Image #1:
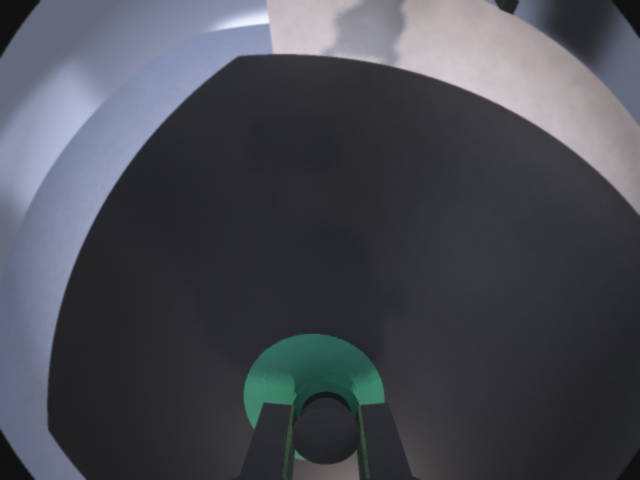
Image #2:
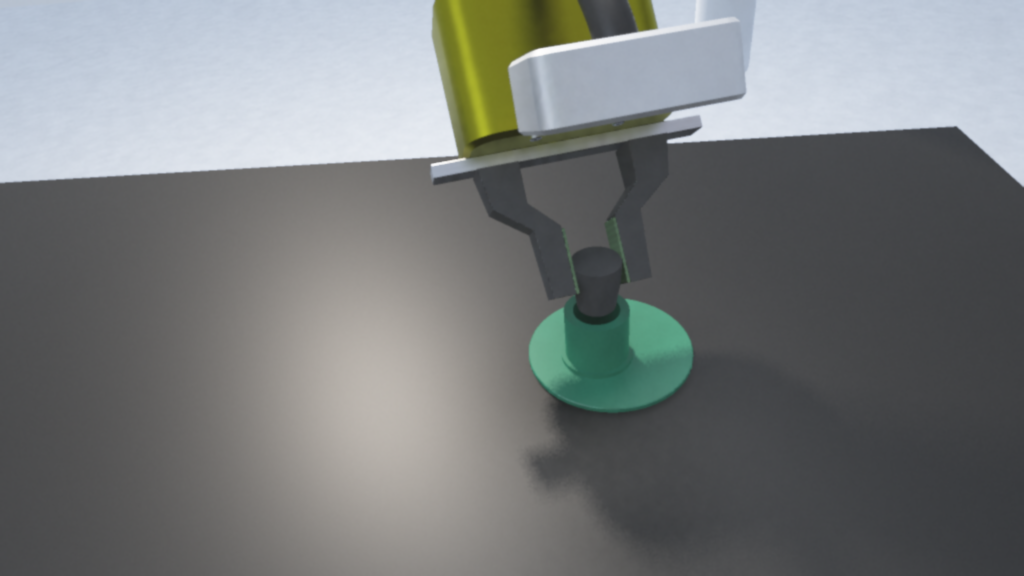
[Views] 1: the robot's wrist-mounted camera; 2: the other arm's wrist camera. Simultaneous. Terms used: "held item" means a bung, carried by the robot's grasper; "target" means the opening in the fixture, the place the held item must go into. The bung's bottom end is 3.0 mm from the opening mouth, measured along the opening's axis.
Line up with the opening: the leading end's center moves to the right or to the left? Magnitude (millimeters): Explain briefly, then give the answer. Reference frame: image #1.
Leading end at [325, 416], opening at [325, 414]
Gap along the axis ≈ 3.0 mm
Pushed straight in, it lands at [325, 414]
Its miss has a component of 0.0 px to the left
Scale that way ≈ 2.45 px/mm
Offset = 0.0 / 2.45 = 0.0 mm
Final answer: 0.0 mm
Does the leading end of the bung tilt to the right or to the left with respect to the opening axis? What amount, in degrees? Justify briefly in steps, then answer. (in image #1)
Leading end at [325, 416]
20 mm back along its center line: [325, 434]
If it were straight, that would be at [325, 434]
The difference has a component of 0.0 px to the left
At about 3.16 px/mm, that's 0.0 / 3.16 = 0.0 mm
Its rear end leans asin(0.0 / 20) = 0° that way
Final answer: 0 degrees
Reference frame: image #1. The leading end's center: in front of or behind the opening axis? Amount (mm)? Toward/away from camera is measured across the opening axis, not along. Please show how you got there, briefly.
Image #1: leading end at [325, 416], opening at [325, 414]
Image #2: leading end at [596, 304], opening at [596, 309]
Let g be the gap along the axis, d the offset away from image #1's camera, and s the offset to the right in image #1
s ≈ 0.0 mm
In image #1 it looks 0.9 mm out along the axis: 0.31 g + 0.95 d = 0.9
In image #2 it looks 2.3 mm out along the axis: 0.77 g + 0.6 d - 0.21 s = 2.3
Solving: g = 3.0 mm, d = 0.0 mm
Final answer: 0.0 mm
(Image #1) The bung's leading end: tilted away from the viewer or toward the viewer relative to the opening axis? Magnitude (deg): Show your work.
Leading end at [325, 416]
20 mm back along its center line: [325, 434]
If it were straight, that would be at [325, 434]
The difference has a component of 0.0 px toward the viewer
At about 2.6 px/mm, that's 0.0 / 2.6 = 0.0 mm
Its rear end leans asin(0.0 / 20) = 0° that way
Final answer: 0 degrees
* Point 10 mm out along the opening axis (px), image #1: [325, 421]
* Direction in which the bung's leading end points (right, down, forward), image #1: [0.00, 0.40, 0.91]
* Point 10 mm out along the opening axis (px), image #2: [596, 291]
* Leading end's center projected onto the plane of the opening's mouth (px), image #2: [596, 309]
